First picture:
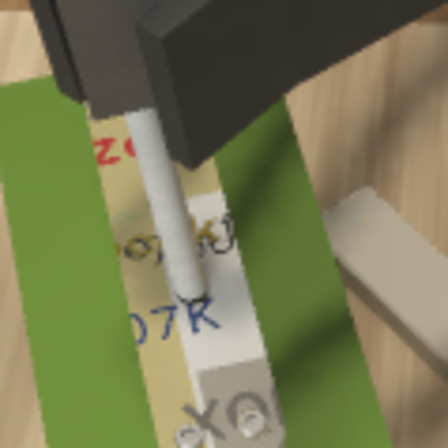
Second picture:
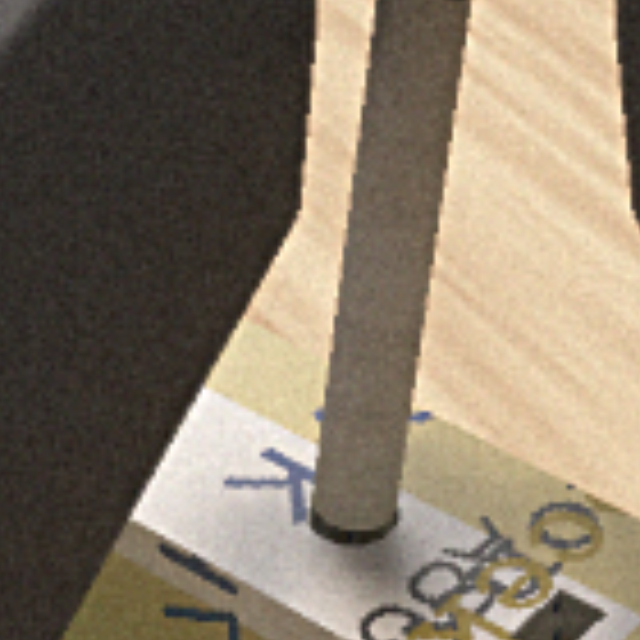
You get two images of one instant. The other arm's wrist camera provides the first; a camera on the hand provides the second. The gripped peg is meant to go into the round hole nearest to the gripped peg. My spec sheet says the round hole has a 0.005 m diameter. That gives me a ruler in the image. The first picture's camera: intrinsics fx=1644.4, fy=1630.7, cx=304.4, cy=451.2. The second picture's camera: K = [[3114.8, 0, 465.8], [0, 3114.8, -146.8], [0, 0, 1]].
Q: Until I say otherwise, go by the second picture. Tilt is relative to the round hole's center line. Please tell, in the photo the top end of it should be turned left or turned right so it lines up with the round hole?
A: left

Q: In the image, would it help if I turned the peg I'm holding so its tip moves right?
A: Yes

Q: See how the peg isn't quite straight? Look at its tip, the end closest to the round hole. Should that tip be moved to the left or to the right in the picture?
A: Right
